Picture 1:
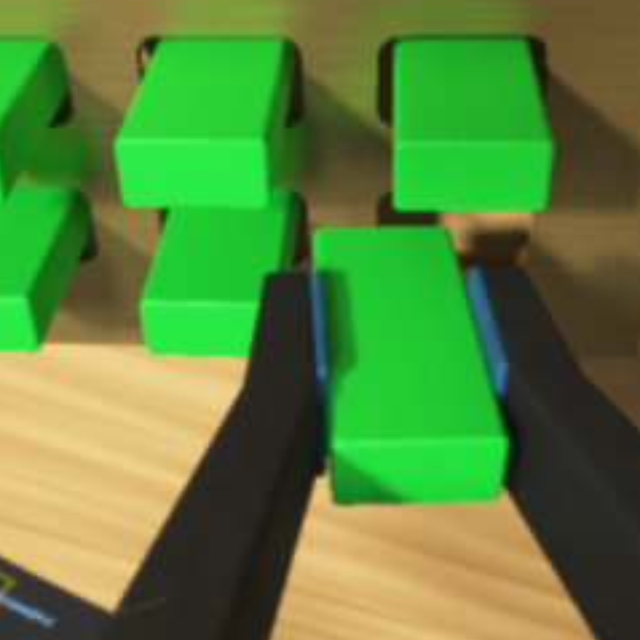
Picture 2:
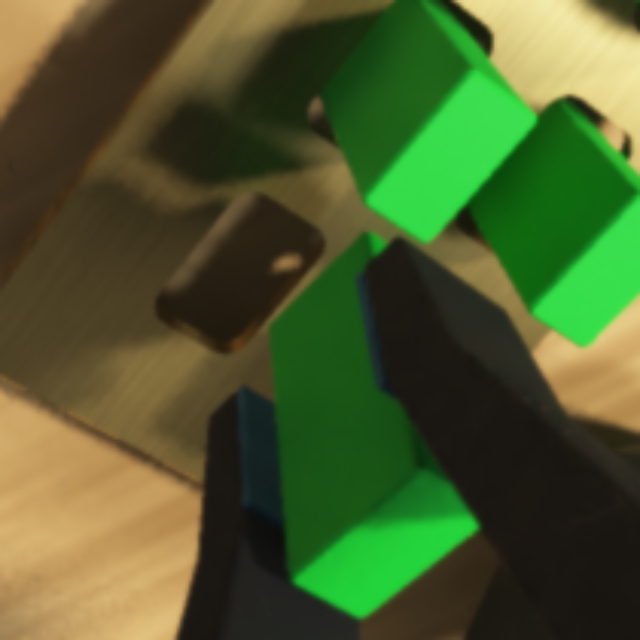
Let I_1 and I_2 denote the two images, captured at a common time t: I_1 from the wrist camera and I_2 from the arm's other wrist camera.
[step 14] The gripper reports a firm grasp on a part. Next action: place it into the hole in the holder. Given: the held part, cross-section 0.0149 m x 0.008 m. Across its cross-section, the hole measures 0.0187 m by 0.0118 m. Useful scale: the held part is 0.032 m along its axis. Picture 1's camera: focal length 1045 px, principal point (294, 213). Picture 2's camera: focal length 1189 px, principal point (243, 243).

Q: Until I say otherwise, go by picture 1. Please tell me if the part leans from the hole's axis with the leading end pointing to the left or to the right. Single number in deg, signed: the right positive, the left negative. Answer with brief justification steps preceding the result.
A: Leading end at (380, 255)
30 mm back along its center line: (415, 457)
If it were straight, that would be at (376, 460)
The difference has a component of 39.2 px to the right
At about 11.58 px/mm, that's 39.2 / 11.58 = 3.4 mm
Its back end leans asin(3.4 / 30) = 7° that way, so its leading end points to the left
=> -7
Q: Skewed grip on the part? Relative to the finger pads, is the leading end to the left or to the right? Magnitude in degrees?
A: 0 degrees
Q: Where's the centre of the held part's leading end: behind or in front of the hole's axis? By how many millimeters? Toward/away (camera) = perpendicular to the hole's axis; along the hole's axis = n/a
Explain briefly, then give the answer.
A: Picture 1: leading end at (380, 255), hole at (452, 231)
Picture 2: leading end at (345, 297), hole at (239, 276)
Let g be the gap along the axis, d the offset away from picture 1's camera, and s the offset to the right in picture 1
s ≈ -8.4 mm
In picture 1 it looks 2.1 mm out along the axis: 0.58 g + 0.81 d + 0.05 s = 2.1
In picture 2 it looks 3.9 mm out along the axis: 0.5 g - 0.59 d + 0.64 s = 3.9
Solving: g = 12.0 mm, d = -5.5 mm
=> 5.5 mm in front
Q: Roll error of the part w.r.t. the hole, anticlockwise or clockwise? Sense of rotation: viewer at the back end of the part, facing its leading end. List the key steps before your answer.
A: Across its leading end, its midline runs from (313, 256) to (447, 253)
Matched to the hole, that would run from (313, 258) to (447, 251)
So it's rolled about 2° clockwise
=> clockwise
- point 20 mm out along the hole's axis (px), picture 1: (461, 339)
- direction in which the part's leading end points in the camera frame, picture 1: [-0.03, -0.55, 0.83]
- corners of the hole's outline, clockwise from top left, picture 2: (247, 182), (336, 239), (231, 362), (144, 312)
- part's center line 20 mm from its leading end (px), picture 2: (369, 439)
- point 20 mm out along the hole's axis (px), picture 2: (258, 382)
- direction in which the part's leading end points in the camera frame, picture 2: [-0.03, -0.55, 0.83]
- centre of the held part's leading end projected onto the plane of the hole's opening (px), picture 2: (326, 240)
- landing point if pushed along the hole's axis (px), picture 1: (381, 195)
